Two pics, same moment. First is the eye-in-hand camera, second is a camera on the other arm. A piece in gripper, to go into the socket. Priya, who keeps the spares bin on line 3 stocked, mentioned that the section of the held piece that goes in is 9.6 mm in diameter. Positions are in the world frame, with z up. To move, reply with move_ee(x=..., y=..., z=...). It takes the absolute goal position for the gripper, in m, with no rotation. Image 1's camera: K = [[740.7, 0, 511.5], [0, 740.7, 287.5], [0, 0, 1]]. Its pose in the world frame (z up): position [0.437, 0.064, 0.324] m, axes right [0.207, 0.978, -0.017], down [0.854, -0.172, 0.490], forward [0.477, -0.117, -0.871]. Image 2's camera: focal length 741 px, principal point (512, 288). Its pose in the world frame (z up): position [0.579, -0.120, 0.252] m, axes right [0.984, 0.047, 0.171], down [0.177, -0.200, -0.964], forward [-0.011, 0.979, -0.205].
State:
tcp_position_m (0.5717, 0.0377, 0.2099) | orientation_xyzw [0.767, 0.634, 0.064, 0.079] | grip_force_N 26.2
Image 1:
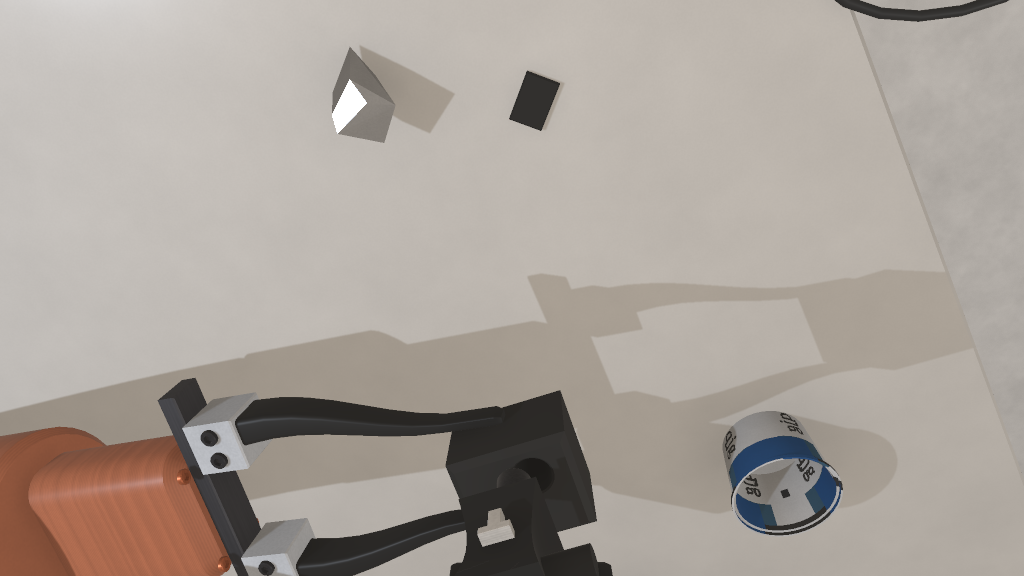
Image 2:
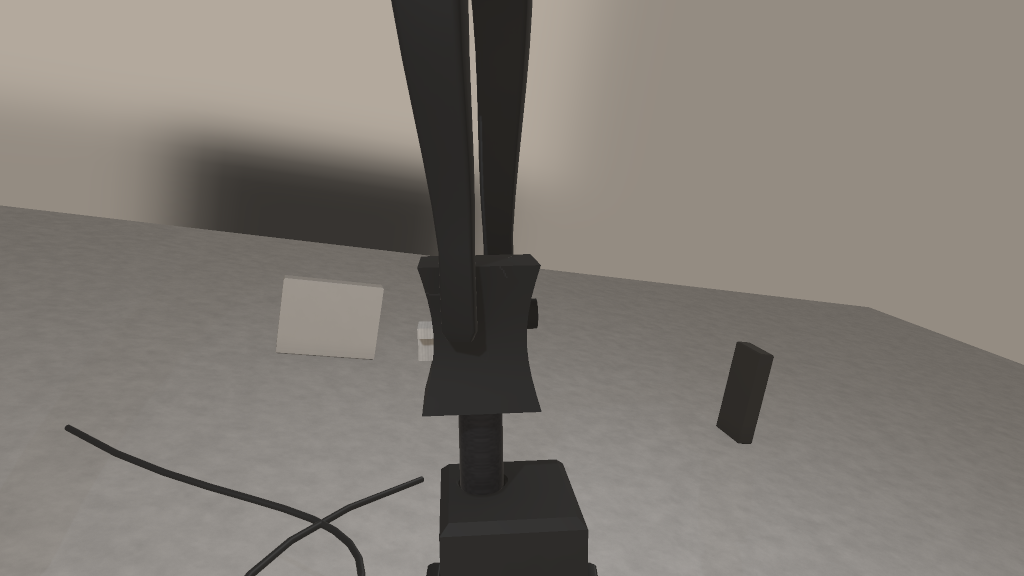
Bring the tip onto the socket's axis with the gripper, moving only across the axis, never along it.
move_ee(x=0.5713, y=0.0428, z=0.2096)
